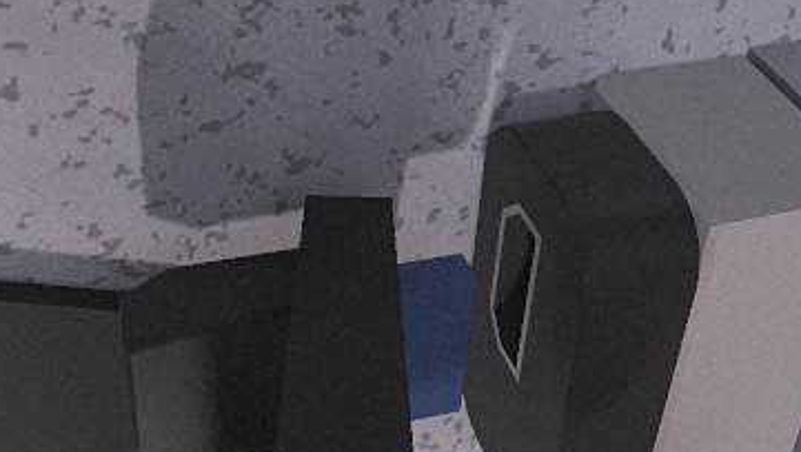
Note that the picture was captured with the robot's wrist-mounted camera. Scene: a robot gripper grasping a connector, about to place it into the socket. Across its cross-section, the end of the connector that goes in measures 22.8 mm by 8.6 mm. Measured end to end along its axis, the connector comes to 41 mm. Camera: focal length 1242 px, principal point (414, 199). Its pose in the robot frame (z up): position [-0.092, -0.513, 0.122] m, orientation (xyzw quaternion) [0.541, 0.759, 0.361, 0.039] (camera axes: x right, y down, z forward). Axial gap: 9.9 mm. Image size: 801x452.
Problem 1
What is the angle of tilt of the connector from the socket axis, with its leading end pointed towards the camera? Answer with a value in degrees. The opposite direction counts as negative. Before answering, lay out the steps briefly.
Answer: If it were straight, the connector would be seen about 72° from end-on
It's seen about 72° from end-on
Its rear end leans 72 - 72 = 0°
So: 0
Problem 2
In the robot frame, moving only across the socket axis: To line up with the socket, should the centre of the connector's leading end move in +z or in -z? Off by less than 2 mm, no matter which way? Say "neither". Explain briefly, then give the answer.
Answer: Move down in the image ≈ -3.7 mm, along [0.65, 0.27, 0.71]
Move away from the camera ≈ 3.9 mm, along [0.66, 0.27, -0.70]
z: -3.7 × 0.71 + 3.9 × -0.7 = -5.4 mm
So: -z
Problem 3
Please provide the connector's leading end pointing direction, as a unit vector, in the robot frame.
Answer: [-0.37, 0.93, 0.02]
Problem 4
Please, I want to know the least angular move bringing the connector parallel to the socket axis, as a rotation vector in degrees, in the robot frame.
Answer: [-1, 0, 0]
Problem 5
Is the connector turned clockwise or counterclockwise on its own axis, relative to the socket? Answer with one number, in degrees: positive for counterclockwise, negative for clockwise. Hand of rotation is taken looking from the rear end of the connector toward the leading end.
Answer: 0
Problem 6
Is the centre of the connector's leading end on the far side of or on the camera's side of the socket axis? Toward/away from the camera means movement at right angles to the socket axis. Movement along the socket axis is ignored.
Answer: camera's side
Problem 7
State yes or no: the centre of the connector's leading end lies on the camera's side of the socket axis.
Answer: yes
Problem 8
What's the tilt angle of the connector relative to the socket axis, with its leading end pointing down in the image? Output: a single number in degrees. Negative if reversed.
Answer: 1
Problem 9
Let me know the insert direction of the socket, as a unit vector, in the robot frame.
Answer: [-0.38, 0.93, 0.00]
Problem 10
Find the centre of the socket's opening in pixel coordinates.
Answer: (512, 285)
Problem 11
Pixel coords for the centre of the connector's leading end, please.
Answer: (457, 325)
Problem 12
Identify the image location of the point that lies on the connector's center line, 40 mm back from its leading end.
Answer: (140, 383)
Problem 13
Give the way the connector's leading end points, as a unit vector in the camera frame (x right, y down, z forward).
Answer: [0.95, -0.14, 0.29]
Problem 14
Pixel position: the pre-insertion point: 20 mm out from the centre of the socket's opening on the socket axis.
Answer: (369, 312)
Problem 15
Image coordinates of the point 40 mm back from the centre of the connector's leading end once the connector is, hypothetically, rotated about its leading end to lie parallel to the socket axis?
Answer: (141, 388)
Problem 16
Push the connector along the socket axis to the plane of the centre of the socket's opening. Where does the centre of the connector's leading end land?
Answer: (528, 311)
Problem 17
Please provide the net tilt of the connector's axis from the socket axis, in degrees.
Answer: 1°
